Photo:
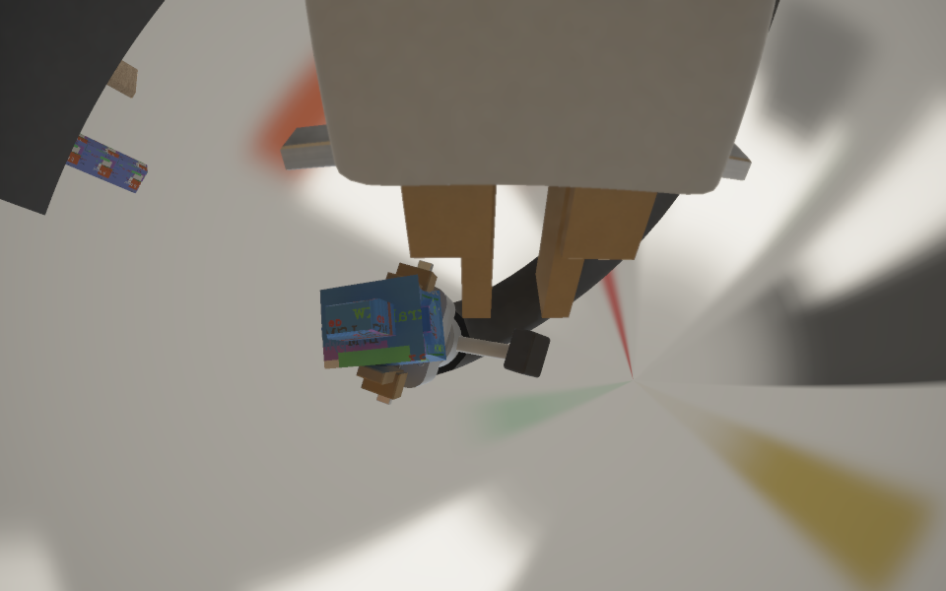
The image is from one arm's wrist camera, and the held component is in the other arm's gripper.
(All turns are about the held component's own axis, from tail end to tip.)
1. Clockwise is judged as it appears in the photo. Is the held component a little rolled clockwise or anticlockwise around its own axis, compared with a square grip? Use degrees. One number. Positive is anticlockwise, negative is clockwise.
23

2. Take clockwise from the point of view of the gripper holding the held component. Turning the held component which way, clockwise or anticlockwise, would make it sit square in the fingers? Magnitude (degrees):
Anticlockwise, 23°

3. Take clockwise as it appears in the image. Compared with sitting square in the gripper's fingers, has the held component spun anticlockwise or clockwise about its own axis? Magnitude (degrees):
Anticlockwise, 23°

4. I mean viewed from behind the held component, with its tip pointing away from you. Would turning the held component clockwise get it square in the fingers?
No

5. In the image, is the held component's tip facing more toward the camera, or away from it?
Toward
